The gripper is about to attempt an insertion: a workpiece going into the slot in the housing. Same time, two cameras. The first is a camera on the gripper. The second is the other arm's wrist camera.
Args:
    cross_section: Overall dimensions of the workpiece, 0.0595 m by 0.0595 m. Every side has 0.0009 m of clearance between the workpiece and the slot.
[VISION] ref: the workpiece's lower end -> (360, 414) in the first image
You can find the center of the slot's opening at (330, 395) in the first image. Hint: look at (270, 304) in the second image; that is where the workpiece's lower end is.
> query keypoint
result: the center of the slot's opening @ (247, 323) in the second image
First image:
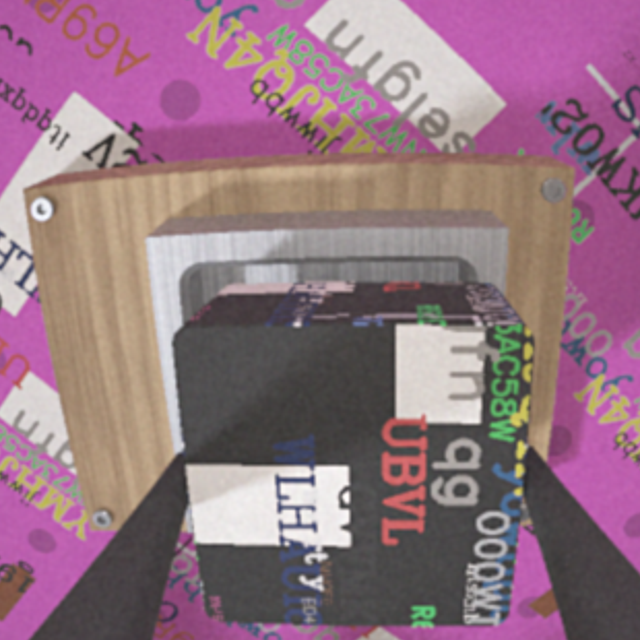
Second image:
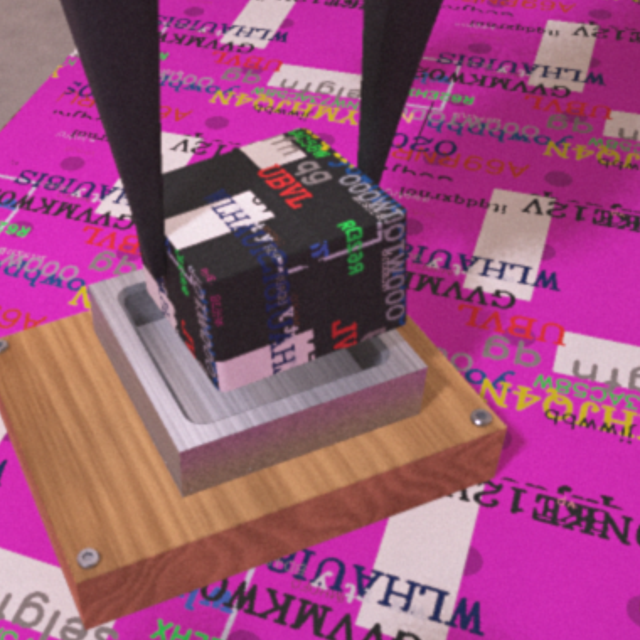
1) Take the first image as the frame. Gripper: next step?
Tilt the workpiece's back end 3° right and 6° farther from the camera, pivoting on its leading end. Shift the workpiece 7 mm left and 2 mm closer to the camera. Then slide it straight in.
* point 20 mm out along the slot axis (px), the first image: (328, 438)
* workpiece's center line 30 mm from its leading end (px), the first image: (355, 472)
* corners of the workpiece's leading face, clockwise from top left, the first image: (219, 284), (500, 282), (486, 531), (239, 529)
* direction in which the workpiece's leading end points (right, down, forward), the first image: [0.05, -0.38, 0.92]
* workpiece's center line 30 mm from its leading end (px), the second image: (261, 220)
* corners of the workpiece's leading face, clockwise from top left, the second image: (144, 287), (312, 228), (411, 324), (220, 395)
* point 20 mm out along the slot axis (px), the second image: (247, 273)
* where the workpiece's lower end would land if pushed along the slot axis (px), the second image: (270, 320)
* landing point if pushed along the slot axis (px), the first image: (360, 401)
